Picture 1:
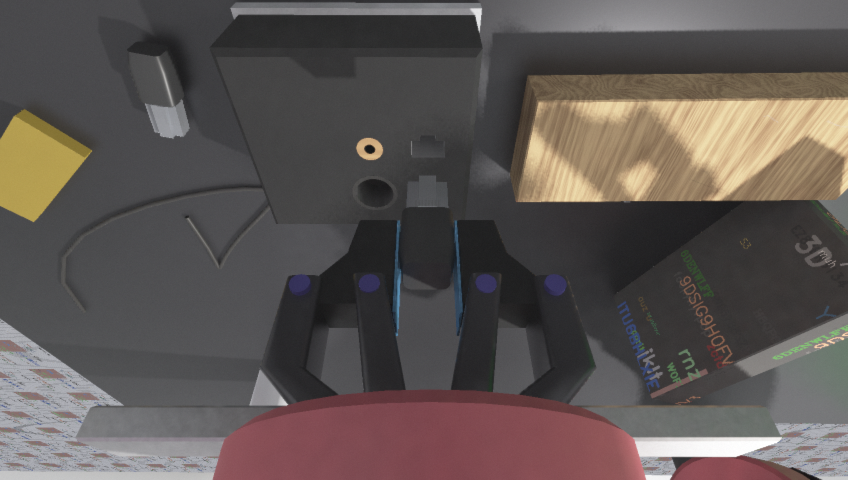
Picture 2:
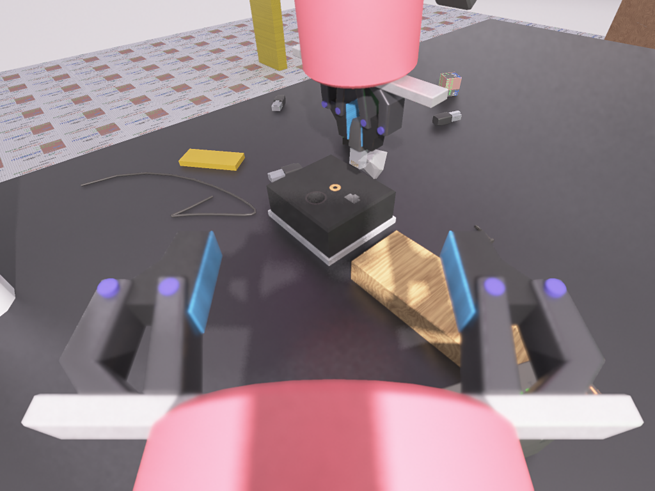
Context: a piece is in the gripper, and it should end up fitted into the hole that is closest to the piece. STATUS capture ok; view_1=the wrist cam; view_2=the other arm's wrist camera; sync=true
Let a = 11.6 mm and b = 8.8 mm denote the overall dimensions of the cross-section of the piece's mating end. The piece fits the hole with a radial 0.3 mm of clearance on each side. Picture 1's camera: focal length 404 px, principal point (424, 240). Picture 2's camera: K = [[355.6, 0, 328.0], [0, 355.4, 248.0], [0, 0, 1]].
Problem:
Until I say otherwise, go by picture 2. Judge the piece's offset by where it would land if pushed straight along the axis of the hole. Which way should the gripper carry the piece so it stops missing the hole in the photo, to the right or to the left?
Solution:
It should carry it to the left.
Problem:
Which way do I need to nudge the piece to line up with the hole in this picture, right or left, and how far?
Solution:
Left, 3.4 mm
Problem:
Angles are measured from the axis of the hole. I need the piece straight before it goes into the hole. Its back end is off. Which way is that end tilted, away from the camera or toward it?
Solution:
Away from the camera.
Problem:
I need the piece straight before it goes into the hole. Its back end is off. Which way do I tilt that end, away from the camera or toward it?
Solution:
Toward the camera.
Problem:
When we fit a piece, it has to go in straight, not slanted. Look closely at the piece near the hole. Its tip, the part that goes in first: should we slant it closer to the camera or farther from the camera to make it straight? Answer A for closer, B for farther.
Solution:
B
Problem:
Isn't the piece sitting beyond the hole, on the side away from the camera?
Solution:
Yes
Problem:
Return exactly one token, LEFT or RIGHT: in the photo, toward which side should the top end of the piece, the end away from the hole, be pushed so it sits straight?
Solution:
LEFT
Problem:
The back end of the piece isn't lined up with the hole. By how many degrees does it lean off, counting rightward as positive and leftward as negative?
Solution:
+3°
